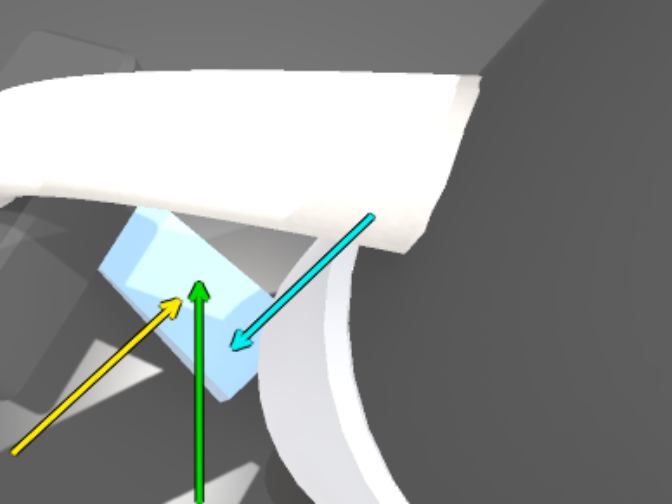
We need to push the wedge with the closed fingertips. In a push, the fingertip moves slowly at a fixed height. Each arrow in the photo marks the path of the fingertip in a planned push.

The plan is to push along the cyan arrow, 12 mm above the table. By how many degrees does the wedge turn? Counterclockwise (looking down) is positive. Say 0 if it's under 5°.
-41
